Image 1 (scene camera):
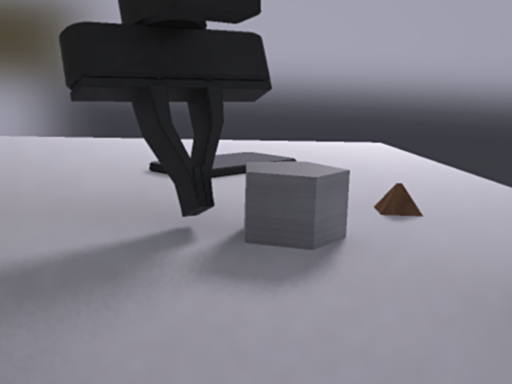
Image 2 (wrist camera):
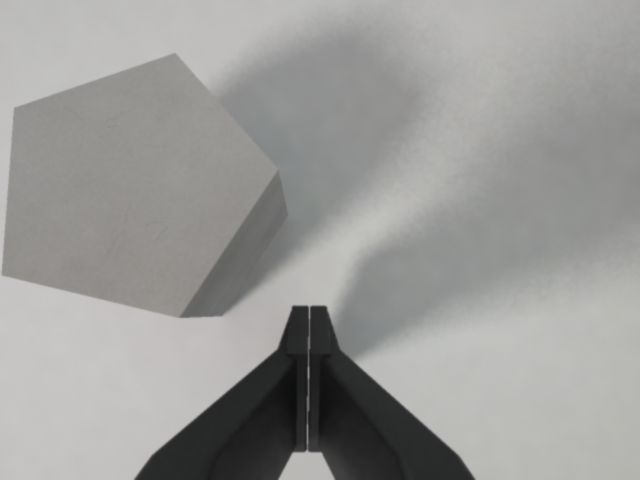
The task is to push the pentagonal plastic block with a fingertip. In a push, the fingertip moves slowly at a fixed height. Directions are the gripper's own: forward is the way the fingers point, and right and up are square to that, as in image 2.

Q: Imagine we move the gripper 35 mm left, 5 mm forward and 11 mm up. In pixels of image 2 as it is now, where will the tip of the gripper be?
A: (188, 302)

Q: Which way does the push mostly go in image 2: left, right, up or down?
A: left

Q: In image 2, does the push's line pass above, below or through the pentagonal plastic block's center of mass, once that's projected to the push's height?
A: Below it

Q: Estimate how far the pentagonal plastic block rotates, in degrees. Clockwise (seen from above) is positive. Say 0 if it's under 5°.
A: 19
